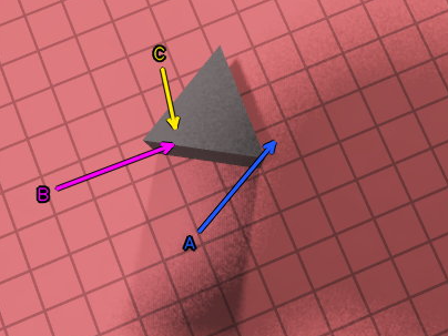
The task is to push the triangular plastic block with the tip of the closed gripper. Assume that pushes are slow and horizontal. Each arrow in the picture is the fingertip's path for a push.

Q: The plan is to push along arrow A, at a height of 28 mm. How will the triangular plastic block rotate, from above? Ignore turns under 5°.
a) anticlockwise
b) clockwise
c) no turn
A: a

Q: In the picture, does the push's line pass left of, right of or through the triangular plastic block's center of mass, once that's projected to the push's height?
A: Right of it
